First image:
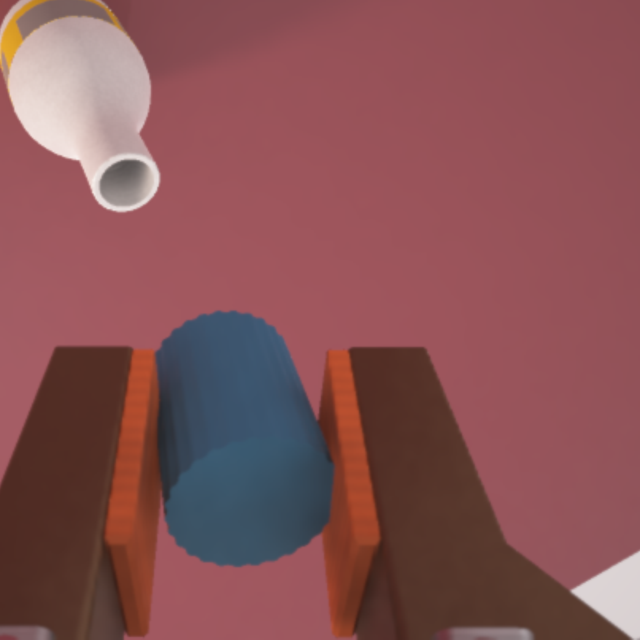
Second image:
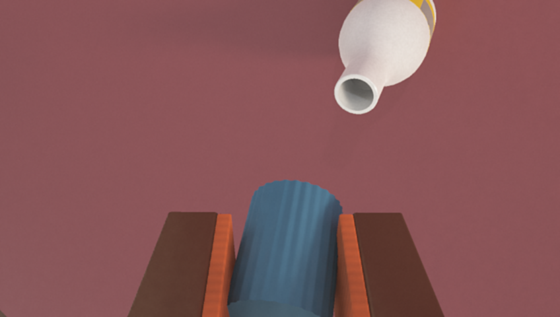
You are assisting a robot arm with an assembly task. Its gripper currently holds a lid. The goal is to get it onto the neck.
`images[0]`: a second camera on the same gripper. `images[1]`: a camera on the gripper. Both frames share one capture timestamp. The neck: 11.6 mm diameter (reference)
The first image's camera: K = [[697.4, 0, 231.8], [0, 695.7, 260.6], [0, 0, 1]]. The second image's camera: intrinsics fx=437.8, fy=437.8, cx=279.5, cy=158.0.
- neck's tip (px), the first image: [127, 183]
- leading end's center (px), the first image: [221, 369]
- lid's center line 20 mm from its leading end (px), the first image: [251, 492]
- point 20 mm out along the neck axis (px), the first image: [161, 254]
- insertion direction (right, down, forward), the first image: [-0.36, -0.61, 0.71]
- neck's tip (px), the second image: [355, 95]
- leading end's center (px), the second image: [296, 207]
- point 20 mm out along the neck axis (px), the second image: [334, 136]
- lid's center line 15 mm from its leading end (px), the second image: [283, 282]
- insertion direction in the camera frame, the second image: [0.37, -0.58, 0.73]
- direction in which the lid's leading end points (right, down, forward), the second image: [0.17, -0.76, 0.62]
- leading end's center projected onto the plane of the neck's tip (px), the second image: [353, 96]
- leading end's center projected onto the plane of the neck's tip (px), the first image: [128, 180]
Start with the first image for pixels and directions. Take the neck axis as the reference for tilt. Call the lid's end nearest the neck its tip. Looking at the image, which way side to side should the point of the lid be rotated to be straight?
Left
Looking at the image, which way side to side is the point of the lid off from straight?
Right
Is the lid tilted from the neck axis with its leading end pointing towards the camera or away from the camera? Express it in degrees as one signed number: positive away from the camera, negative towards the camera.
15
